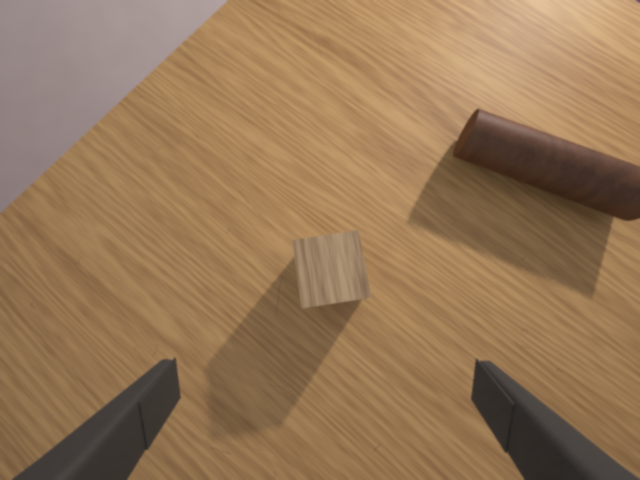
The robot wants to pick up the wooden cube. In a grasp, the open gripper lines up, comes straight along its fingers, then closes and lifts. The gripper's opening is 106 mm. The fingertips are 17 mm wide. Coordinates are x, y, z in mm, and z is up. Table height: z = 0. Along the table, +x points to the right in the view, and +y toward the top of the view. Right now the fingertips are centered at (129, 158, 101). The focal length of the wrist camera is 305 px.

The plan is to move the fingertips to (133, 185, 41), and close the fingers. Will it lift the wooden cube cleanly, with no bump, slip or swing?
No.

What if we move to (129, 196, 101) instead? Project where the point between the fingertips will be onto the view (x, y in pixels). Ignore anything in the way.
(324, 273)

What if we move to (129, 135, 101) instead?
(325, 450)
